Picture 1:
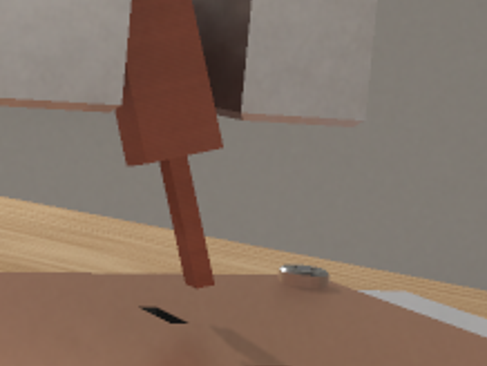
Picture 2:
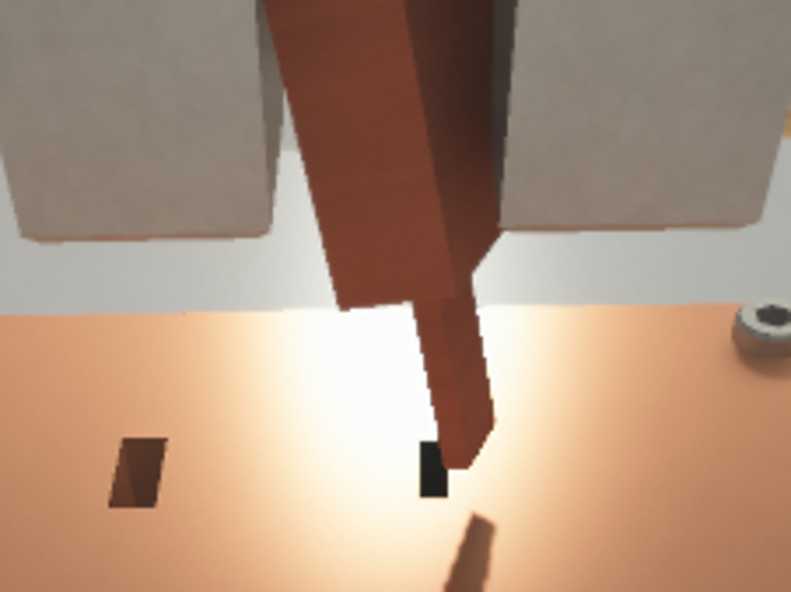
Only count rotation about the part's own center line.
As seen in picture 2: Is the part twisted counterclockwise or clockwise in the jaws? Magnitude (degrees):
Clockwise, 19.5°

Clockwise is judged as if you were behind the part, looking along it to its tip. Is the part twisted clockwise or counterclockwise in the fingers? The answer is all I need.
Clockwise
